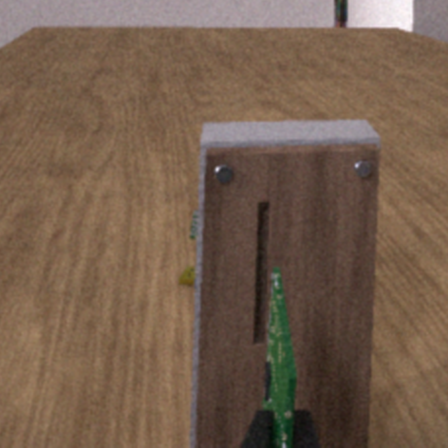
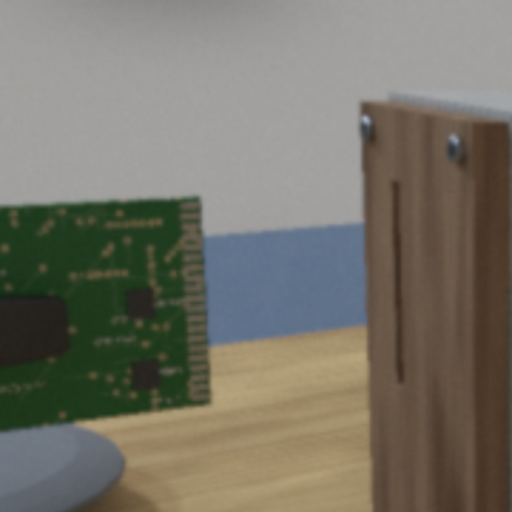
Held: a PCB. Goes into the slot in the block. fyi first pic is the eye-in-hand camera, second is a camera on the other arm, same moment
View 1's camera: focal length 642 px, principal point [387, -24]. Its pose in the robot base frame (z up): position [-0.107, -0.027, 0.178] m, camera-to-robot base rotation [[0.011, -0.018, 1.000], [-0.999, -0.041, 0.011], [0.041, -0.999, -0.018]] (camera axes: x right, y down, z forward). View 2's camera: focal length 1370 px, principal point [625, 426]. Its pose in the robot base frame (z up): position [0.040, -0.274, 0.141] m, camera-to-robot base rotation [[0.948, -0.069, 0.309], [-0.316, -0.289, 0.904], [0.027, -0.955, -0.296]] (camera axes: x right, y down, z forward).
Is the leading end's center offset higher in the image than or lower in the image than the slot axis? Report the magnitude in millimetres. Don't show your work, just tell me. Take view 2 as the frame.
higher, 0.2 mm

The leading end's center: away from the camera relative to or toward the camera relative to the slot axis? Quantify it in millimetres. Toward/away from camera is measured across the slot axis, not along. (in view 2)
0.0 mm

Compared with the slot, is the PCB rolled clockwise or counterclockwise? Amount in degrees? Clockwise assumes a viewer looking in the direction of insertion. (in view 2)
clockwise, 2°
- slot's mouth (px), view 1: [261, 273]
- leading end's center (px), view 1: [269, 352]
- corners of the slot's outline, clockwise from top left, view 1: [258, 202], [270, 202], [264, 343], [253, 345]
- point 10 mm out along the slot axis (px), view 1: [263, 290]
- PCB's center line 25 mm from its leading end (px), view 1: [276, 425]
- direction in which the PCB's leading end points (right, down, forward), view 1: [-0.24, -0.03, 0.97]
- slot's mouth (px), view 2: [397, 286]
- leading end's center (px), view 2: [205, 302]
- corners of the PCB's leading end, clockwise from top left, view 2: [198, 196], [201, 197], [212, 404], [209, 401]
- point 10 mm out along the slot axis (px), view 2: [352, 290]
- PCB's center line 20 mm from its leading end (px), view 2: [98, 312]
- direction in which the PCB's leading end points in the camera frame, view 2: [0.84, -0.14, 0.52]
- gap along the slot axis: 40.3 mm
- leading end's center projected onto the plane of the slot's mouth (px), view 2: [397, 285]
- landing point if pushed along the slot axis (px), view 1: [261, 272]

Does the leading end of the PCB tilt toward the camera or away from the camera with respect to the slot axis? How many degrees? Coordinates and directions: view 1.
0°

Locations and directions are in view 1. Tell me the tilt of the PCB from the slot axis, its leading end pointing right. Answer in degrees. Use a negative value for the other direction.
0
